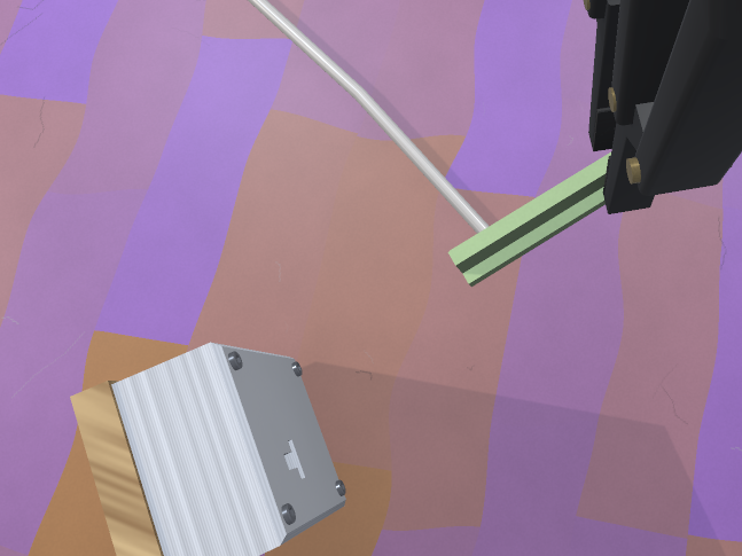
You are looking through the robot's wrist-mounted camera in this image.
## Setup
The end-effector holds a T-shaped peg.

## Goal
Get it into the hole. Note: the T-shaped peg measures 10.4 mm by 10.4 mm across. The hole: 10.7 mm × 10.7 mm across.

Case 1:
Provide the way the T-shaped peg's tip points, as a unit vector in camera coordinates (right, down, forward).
[-0.85, 0.52, -0.08]

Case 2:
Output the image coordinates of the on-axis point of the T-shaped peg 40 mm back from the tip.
[592, 181]

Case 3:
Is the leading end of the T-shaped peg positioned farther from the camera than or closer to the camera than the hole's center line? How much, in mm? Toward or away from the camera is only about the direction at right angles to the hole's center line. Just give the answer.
Closer, 22.1 mm

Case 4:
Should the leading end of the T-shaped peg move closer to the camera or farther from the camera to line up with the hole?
Farther

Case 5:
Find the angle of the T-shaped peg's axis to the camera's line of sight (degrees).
86 deg

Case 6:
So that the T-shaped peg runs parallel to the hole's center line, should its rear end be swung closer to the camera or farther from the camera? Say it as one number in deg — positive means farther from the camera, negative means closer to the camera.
+4

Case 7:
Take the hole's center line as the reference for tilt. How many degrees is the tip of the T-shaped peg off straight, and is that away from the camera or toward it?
4°, away from the camera

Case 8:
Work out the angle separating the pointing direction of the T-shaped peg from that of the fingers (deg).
82 deg

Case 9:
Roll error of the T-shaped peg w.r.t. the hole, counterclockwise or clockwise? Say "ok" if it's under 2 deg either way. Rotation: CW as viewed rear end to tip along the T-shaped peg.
Clockwise

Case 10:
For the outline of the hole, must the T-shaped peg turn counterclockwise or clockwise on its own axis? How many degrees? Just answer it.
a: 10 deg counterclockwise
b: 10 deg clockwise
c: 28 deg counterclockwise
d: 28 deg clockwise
a

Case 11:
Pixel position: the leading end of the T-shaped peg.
[456, 264]

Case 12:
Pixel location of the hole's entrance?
[292, 460]

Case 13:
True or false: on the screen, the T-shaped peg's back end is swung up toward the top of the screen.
True

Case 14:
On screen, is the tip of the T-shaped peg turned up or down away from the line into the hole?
down

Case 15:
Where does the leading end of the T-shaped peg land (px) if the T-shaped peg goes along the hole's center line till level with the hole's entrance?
[224, 365]

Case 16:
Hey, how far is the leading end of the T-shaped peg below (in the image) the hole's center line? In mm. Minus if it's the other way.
-28.4

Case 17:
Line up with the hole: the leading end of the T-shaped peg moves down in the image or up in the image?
Down
